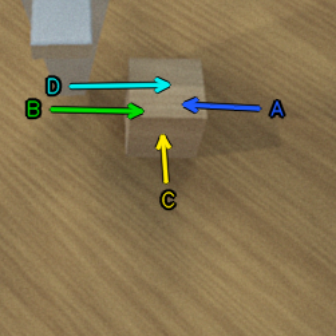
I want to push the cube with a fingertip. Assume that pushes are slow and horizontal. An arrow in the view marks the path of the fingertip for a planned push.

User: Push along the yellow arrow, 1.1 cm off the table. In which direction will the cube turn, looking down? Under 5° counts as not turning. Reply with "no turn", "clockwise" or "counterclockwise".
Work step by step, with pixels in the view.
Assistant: The push goes from (166, 181) to (162, 136).
In the view, it goes mostly up.
The center of mass is at (162, 108). Projected to the push's height, it's at (161, 113).
The push's line passes through the center of mass.
Pushing up, through the center of mass, slides it with almost no turn.
Answer: no turn
